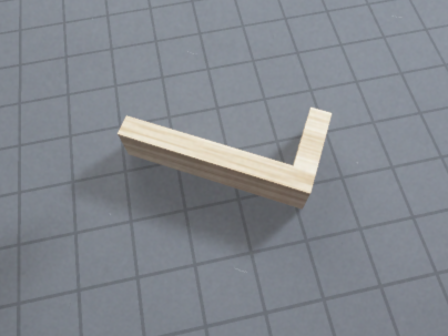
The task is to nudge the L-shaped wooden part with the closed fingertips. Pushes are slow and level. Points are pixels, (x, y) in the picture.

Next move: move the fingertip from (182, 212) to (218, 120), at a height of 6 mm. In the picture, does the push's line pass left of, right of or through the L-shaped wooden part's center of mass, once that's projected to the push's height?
Left of it

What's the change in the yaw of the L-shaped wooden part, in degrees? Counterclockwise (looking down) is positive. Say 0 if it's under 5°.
-46
